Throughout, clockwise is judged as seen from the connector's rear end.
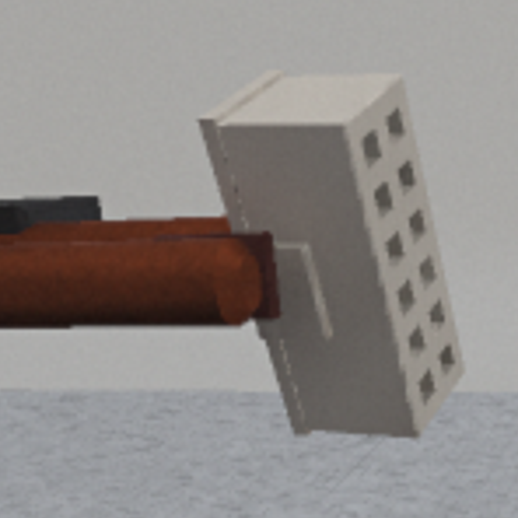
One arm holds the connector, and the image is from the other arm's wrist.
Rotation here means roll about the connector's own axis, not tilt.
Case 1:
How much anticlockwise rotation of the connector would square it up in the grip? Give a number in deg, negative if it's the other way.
20.4
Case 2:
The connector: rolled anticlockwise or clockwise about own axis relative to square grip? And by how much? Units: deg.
Clockwise, 20.4°
